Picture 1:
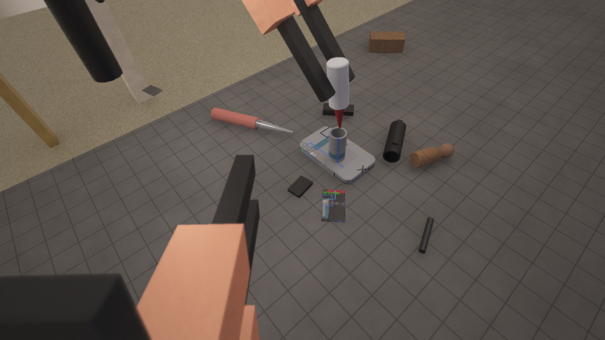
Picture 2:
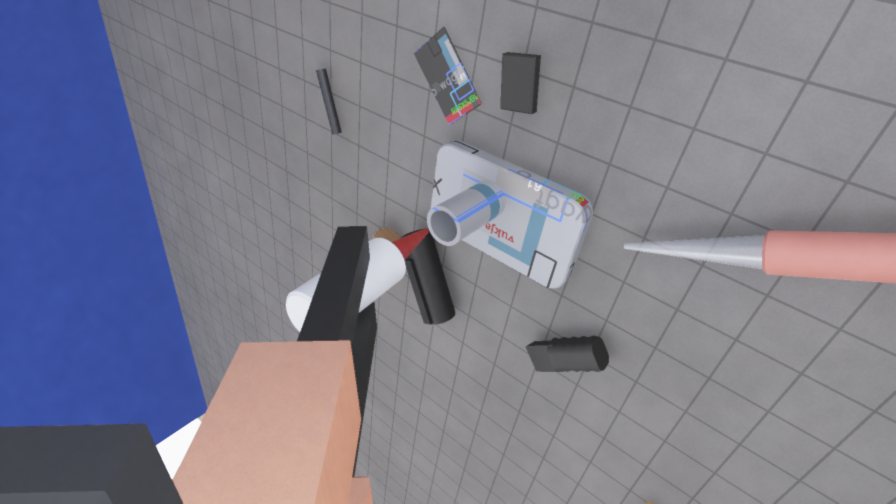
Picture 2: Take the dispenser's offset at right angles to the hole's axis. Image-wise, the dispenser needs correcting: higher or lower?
Lower
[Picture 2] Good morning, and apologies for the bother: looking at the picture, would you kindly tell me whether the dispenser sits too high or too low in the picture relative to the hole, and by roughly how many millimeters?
Too high, by 2.0 mm
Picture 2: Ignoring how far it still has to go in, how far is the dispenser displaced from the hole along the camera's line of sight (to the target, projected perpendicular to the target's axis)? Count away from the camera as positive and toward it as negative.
+1.1 mm
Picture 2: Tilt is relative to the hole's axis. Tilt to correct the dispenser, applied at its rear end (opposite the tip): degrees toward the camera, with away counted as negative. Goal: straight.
-4.2°
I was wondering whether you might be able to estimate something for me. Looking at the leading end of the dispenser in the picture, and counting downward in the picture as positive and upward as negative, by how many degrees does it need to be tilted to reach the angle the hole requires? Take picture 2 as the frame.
+3.9°
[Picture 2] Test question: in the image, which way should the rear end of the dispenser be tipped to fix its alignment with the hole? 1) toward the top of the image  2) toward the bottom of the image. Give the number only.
1
